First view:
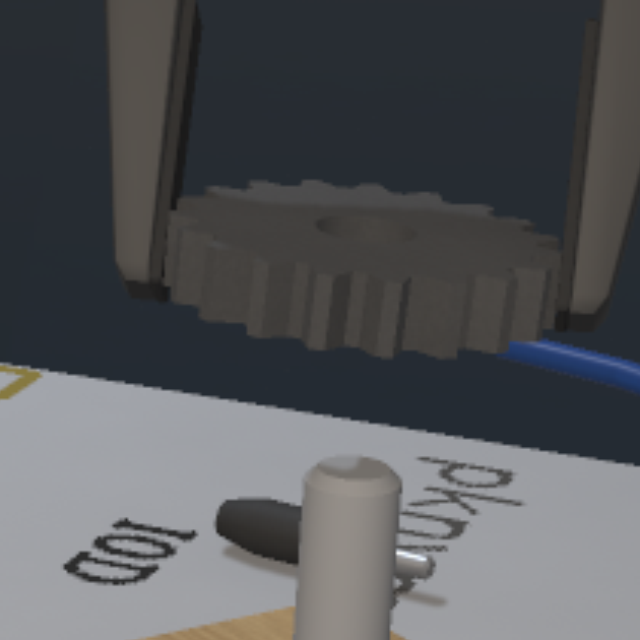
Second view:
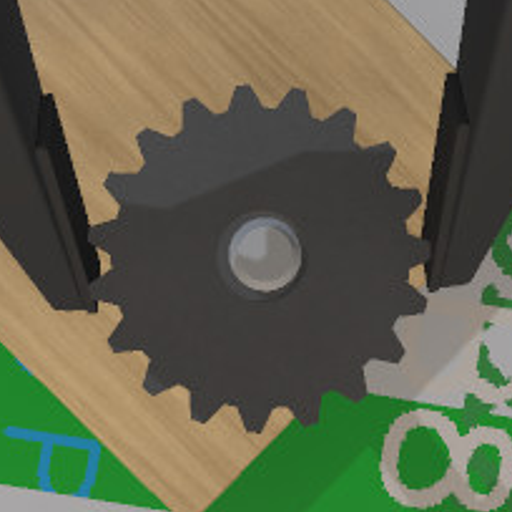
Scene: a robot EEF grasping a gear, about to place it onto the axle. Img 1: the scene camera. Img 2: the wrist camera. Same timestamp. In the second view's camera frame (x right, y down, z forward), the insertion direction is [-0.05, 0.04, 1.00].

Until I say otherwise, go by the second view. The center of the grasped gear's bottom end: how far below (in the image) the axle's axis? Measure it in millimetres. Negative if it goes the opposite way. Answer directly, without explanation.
0.1
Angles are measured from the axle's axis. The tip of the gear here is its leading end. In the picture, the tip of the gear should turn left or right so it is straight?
right
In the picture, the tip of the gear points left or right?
left
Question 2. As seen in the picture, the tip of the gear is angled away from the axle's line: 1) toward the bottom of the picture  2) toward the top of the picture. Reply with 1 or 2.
1
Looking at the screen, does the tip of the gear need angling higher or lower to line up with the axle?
Higher
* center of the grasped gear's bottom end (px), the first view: (357, 300)
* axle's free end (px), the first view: (353, 467)
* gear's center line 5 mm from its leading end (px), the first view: (362, 255)
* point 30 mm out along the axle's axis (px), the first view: (373, 202)
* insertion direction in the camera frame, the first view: [-0.01, 0.91, 0.42]
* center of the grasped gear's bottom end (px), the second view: (259, 257)
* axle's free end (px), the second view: (265, 254)
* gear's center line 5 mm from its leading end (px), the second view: (261, 256)
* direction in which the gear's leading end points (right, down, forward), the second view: [-0.10, 0.07, 0.99]
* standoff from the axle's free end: 19.1 mm
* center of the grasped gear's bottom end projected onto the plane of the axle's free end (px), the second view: (258, 254)
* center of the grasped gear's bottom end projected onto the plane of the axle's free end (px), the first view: (344, 467)
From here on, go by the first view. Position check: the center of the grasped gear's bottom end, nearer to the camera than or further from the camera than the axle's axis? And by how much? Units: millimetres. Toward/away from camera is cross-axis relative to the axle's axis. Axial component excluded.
0.1 mm further
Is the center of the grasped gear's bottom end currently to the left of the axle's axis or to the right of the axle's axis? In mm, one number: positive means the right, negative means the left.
-1.0
